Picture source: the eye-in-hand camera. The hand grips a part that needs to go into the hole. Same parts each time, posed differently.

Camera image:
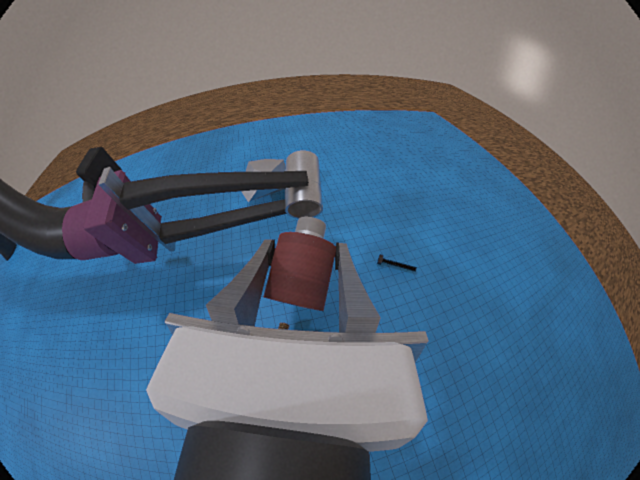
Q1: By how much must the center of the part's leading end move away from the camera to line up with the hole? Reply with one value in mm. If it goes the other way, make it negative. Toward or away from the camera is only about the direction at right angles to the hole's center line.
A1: -4.8
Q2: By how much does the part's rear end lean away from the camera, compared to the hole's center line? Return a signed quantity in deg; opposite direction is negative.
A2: +7
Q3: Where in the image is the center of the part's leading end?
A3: [312, 222]
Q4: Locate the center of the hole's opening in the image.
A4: [304, 210]
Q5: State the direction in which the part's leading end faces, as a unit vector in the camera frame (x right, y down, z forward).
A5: [0.21, -0.93, 0.30]

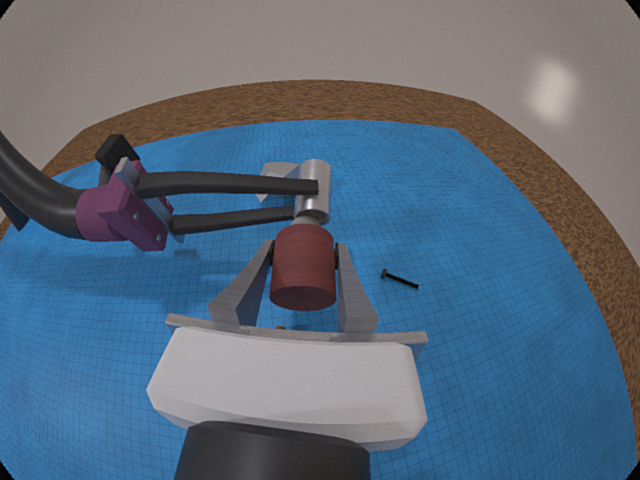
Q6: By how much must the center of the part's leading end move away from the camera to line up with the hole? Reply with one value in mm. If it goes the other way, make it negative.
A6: -5.7
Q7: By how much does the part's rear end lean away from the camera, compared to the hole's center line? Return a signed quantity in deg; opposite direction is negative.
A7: -12
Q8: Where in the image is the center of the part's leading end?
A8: [305, 225]
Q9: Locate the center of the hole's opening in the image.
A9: [312, 218]
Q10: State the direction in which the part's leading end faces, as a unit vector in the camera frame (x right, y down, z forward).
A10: [-0.01, -0.80, 0.59]

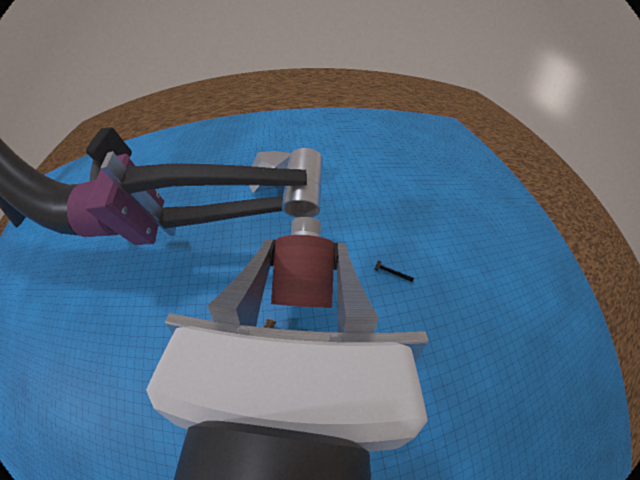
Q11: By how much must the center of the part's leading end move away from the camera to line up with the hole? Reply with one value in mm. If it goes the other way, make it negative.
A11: -6.4
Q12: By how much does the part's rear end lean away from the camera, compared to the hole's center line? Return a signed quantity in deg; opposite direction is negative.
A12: +7
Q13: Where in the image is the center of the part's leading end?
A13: [306, 221]
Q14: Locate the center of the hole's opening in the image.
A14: [300, 209]
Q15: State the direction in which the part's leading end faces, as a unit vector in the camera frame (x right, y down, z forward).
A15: [0.05, -0.96, 0.26]

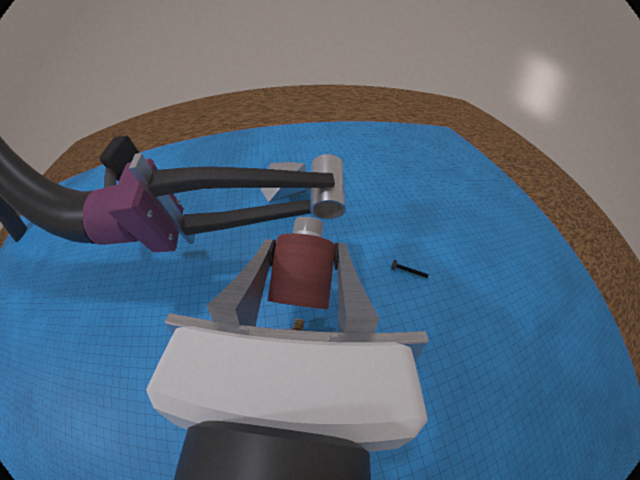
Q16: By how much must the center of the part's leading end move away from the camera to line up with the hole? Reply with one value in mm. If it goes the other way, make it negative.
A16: +1.7
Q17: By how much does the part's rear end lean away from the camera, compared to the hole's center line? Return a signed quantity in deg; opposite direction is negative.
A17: +9
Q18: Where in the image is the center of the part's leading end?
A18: [309, 222]
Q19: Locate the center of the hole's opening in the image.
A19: [328, 210]
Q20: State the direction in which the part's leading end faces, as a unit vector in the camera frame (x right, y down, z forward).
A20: [0.12, -0.95, 0.29]

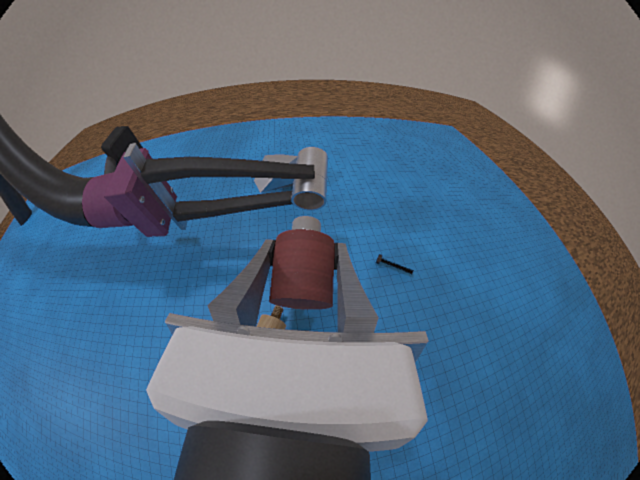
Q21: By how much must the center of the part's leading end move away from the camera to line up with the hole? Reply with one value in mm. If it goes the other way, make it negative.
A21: 0.0
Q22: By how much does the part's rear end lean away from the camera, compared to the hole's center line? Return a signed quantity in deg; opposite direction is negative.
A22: 0
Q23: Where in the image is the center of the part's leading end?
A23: [306, 222]
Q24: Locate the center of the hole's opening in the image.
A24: [308, 201]
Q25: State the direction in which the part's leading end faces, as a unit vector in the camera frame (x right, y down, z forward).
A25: [0.05, -0.91, 0.42]

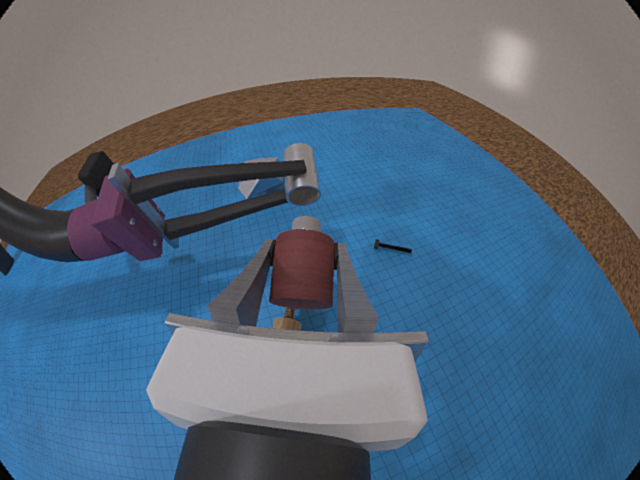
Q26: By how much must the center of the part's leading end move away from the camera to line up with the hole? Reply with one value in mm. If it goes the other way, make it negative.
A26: -2.0
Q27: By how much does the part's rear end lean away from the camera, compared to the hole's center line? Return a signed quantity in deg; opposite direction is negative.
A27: 0
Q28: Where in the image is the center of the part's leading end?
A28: [306, 222]
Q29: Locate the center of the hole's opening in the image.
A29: [303, 196]
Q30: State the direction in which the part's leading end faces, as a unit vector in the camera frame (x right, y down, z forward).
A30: [0.05, -0.91, 0.42]

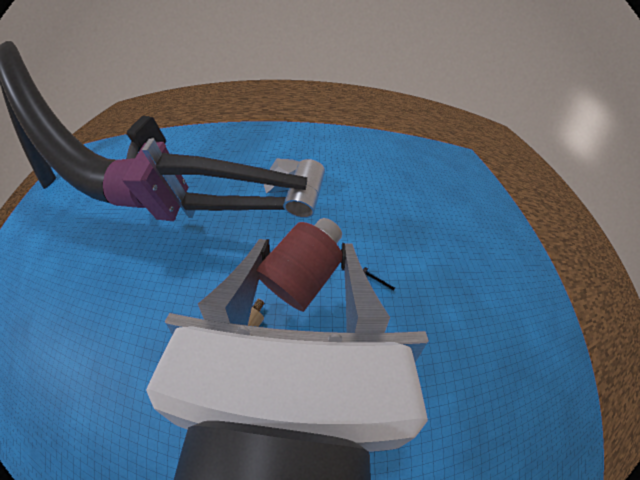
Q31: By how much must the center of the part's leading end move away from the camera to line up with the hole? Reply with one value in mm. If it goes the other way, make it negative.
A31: +18.9
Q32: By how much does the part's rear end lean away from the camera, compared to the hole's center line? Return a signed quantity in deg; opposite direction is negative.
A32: 0
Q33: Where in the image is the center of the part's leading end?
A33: [330, 228]
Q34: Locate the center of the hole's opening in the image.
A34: [298, 209]
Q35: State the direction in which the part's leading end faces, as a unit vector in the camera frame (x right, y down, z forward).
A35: [0.58, -0.71, 0.41]

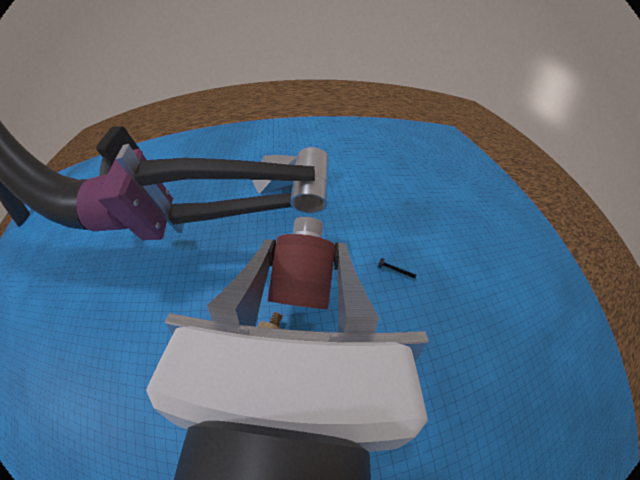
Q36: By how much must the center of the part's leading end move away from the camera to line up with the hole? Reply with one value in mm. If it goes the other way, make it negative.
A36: -2.3
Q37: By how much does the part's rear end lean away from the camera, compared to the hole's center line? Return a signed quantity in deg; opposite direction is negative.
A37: +9
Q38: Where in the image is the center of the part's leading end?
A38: [309, 222]
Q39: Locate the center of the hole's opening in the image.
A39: [308, 204]
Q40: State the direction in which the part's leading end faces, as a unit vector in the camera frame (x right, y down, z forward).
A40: [0.12, -0.95, 0.27]
